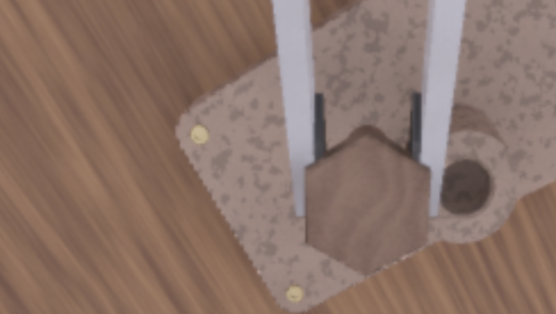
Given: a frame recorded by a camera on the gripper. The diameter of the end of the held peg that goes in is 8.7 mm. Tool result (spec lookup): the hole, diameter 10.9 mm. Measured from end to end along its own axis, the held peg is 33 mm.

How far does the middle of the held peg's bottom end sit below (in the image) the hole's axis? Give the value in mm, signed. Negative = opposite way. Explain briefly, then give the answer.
Tip at (367, 148), hole at (464, 188)
Gap along the axis ≈ 0.5 mm
Pushed straight in, it lands at (367, 147)
Its miss has a component of 40.7 px toward the top of the picture
Scale that way ≈ 5.26 px/mm
Offset = 40.7 / 5.26 = 7.7 mm
Answer: -7.7
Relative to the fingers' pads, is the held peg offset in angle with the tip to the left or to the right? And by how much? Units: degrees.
0°
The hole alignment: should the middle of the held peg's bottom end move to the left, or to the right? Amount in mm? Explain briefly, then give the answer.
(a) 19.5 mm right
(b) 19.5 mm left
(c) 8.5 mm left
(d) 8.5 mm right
Tip at (367, 148), hole at (464, 188)
Gap along the axis ≈ 0.5 mm
Pushed straight in, it lands at (367, 147)
Its miss has a component of 98.5 px to the left
Scale that way ≈ 5.06 px/mm
Offset = 98.5 / 5.06 = 19.5 mm
Answer: a
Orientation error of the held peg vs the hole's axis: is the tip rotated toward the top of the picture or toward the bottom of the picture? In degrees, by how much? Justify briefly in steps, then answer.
Tip at (367, 148)
30 mm back along its center line: (366, 203)
If it were straight, that would be at (367, 188)
The difference has a component of 16.1 px toward the bottom of the picture
At about 6.07 px/mm, that's 16.1 / 6.07 = 2.7 mm
Its rear end leans asin(2.7 / 30) = 5° that way, so its tip points toward the top of the picture
Answer: Up, 5°
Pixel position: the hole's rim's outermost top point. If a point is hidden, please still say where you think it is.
(466, 160)
